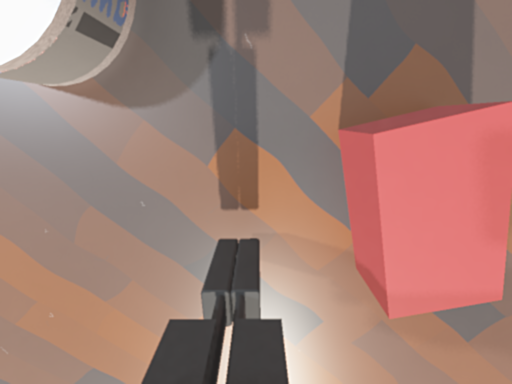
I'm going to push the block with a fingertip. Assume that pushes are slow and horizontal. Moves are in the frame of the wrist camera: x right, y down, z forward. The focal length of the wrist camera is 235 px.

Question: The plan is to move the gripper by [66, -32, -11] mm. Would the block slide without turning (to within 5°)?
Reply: No

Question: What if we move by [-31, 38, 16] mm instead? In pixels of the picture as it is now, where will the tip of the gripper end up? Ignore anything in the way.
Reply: [185, 314]

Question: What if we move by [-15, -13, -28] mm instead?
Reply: [192, 237]
